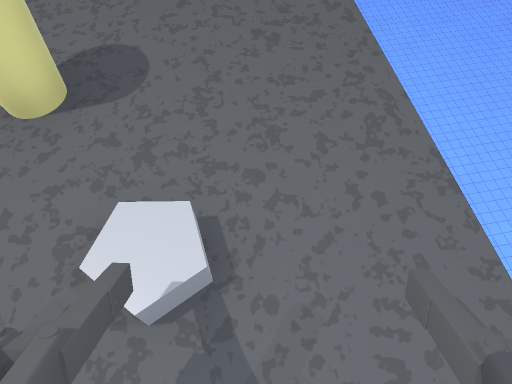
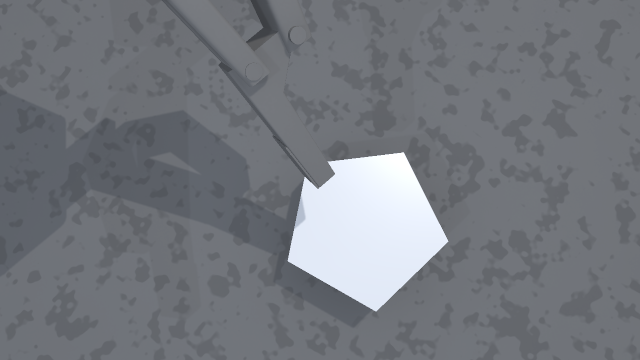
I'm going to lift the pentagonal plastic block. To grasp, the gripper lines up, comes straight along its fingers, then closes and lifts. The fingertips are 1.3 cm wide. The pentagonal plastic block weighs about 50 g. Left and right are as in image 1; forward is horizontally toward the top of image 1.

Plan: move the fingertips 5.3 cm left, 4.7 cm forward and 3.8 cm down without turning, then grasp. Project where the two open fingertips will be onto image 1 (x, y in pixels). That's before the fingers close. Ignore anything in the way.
(75, 217) and (267, 220)

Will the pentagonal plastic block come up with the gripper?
Yes

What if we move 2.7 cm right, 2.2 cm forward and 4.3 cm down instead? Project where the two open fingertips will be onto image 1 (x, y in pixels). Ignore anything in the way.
(216, 261) and (421, 265)

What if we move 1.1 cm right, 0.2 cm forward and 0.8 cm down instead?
(165, 277) and (427, 283)

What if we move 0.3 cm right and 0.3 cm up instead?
(136, 275) and (416, 281)

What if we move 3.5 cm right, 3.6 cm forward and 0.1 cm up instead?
(223, 195) and (469, 198)

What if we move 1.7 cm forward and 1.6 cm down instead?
(150, 251) and (385, 256)

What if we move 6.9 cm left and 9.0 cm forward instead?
(34, 113) and (234, 114)

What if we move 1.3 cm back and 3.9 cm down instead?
(153, 330) and (384, 336)
